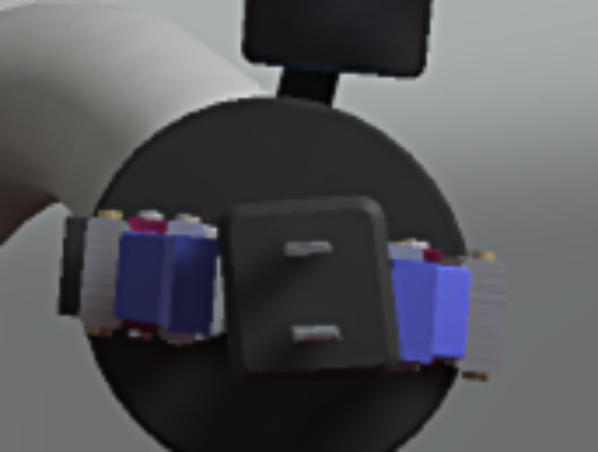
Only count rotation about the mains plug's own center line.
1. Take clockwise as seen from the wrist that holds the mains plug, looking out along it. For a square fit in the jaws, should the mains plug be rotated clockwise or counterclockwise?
counterclockwise

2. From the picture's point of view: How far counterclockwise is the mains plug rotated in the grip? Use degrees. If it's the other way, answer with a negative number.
10
